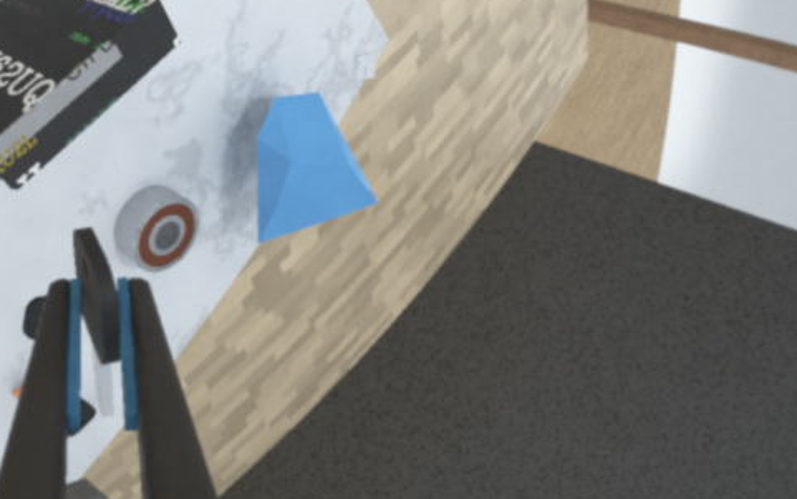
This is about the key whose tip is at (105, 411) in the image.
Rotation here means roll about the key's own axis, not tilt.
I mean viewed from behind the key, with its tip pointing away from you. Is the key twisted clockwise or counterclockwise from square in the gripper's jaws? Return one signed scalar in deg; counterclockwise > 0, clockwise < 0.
13
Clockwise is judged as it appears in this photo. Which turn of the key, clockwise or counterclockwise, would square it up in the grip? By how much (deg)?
clockwise, 13°
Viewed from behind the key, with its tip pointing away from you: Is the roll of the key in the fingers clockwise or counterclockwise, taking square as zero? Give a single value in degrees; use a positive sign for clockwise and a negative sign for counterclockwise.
-13
